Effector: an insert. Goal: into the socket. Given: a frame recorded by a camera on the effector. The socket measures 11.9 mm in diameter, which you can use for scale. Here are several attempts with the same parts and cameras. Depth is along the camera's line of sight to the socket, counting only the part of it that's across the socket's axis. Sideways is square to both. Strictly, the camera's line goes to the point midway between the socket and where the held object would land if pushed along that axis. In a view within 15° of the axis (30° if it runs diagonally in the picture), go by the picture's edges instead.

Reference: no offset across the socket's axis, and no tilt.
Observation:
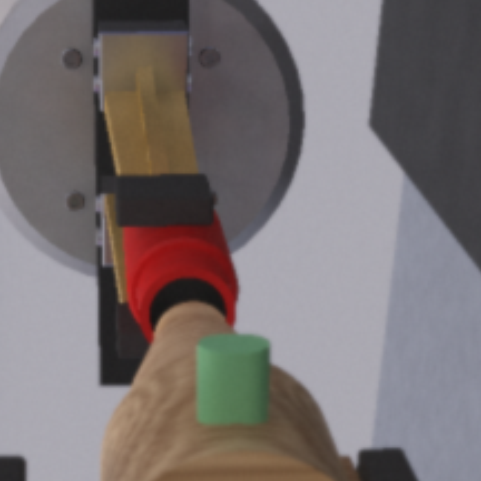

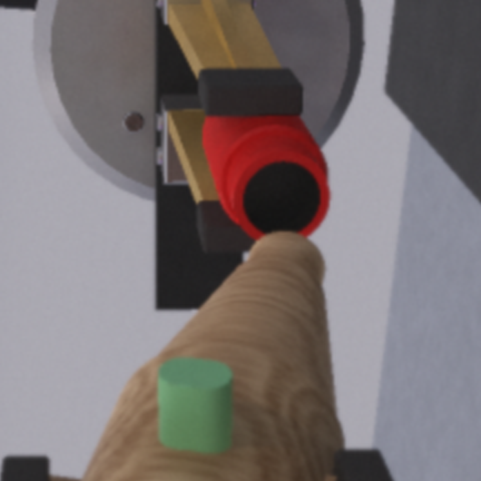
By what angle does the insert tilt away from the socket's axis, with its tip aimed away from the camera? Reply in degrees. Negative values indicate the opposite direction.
-4
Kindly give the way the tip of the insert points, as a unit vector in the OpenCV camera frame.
[0.25, -0.57, 0.78]

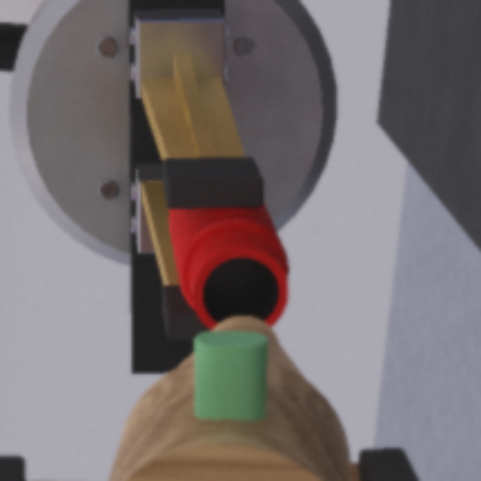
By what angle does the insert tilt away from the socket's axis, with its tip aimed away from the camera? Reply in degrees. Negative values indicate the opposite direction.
4
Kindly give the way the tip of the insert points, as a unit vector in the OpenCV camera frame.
[0.09, -0.35, 0.93]
